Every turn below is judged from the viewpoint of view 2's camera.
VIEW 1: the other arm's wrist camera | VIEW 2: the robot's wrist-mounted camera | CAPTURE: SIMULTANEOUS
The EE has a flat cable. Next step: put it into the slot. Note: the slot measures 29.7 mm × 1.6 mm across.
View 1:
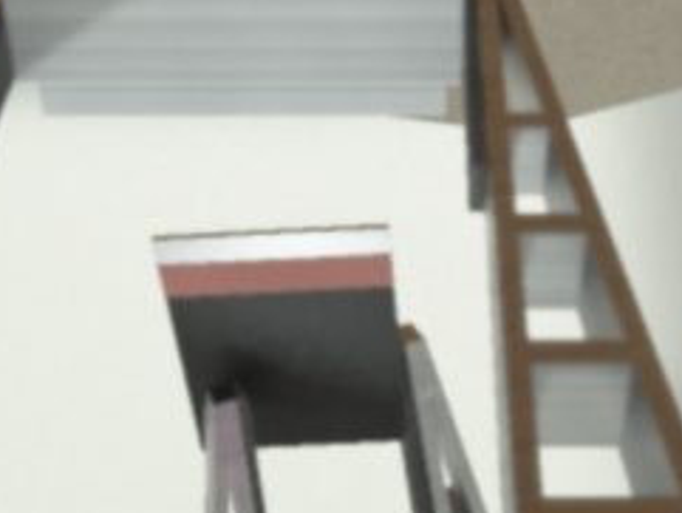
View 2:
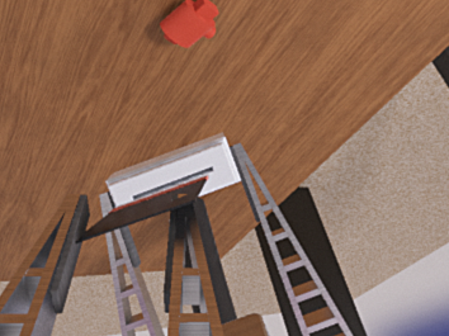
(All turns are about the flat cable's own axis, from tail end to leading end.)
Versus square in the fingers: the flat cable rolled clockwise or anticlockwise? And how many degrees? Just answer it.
Anticlockwise, 20.4°
